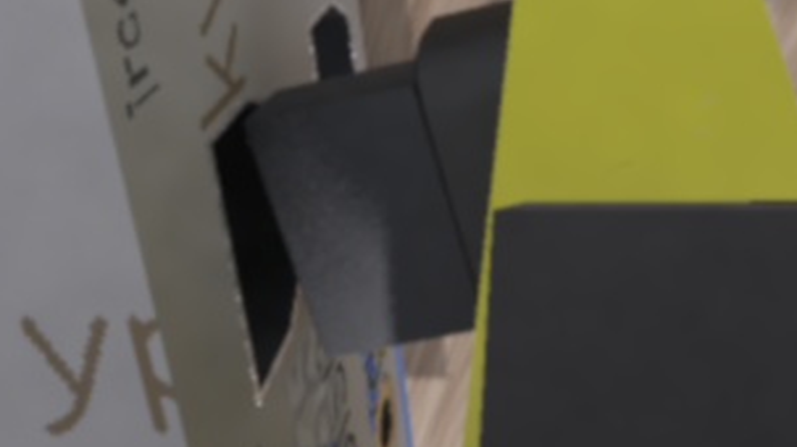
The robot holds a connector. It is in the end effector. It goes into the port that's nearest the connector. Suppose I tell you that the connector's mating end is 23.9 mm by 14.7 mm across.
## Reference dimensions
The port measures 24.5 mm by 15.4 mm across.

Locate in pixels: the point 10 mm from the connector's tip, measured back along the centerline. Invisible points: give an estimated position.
(406, 189)
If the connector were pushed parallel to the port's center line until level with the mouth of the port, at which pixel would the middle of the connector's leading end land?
(283, 210)
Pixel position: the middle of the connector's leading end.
(307, 210)
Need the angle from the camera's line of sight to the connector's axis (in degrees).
68
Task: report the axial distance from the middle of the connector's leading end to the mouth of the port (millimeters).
2
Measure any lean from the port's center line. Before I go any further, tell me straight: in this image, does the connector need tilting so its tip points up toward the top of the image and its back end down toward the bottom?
Yes
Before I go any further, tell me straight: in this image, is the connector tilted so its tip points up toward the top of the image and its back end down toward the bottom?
No
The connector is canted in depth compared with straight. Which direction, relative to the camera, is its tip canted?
Away from the camera
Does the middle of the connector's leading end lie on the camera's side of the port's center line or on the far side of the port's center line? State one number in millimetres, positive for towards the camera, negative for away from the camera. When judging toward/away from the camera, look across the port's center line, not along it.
-5
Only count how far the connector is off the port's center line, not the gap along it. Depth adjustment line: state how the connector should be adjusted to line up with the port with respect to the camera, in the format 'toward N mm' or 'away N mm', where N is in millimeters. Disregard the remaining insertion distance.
toward 5 mm
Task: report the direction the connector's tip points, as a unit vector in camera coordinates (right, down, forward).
[-0.97, 0.21, 0.14]
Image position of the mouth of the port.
(265, 229)
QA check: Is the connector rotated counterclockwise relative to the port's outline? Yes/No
No
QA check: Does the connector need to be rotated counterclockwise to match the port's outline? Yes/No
Yes
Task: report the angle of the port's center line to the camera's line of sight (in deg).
70
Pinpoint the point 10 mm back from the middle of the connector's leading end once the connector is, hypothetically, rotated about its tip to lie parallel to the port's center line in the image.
(410, 208)
